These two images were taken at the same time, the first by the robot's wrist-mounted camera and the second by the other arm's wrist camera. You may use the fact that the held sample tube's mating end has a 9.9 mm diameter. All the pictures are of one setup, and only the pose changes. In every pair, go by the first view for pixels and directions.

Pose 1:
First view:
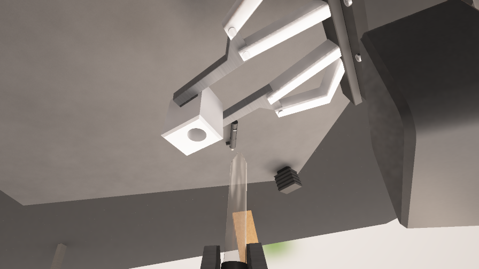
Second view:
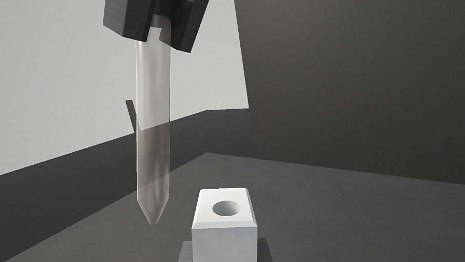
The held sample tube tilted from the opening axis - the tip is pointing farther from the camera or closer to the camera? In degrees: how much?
0.0°
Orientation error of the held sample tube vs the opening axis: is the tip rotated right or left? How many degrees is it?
5.4° right
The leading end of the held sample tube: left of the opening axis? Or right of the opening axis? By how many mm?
26.9 mm right

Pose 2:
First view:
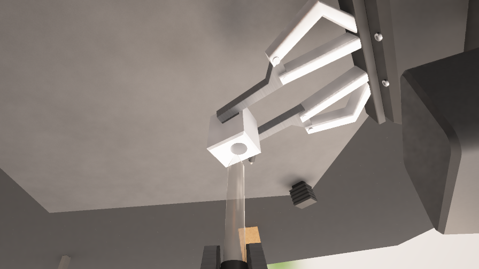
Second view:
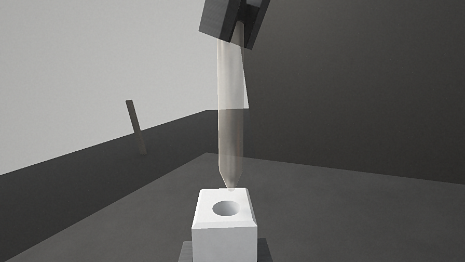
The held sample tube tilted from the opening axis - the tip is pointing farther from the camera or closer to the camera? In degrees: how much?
0.6° closer
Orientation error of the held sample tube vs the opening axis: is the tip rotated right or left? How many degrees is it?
1.8° right
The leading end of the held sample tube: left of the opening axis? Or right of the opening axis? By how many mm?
1.9 mm left
